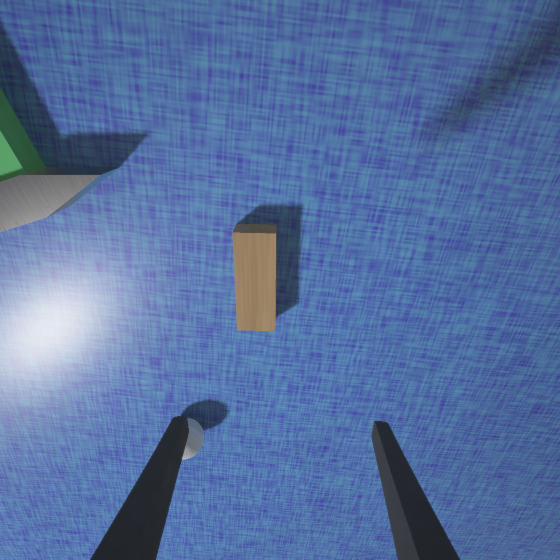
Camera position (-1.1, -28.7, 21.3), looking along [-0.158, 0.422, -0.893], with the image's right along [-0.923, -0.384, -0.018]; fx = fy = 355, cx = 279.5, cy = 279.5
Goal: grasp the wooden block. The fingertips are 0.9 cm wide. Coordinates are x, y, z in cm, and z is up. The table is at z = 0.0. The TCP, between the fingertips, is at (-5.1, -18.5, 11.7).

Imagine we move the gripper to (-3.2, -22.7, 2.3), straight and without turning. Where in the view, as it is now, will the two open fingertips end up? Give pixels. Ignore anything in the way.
(217, 227) and (342, 230)

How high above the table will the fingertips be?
2.3 cm

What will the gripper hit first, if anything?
Nothing
